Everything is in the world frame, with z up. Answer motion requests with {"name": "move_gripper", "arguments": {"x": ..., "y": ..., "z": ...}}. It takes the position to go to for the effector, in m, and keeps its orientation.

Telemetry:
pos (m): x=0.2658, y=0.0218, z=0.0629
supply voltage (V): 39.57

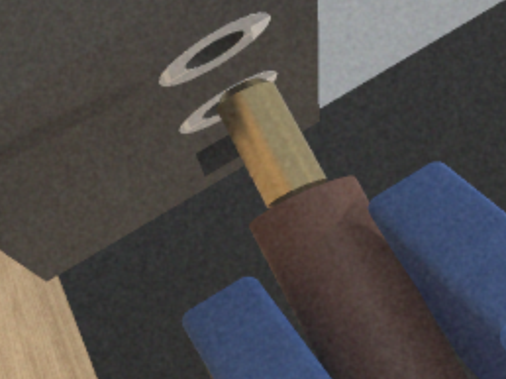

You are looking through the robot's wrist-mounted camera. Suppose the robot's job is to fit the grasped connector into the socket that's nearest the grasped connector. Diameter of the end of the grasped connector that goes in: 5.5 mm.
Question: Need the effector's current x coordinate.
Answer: 0.2658
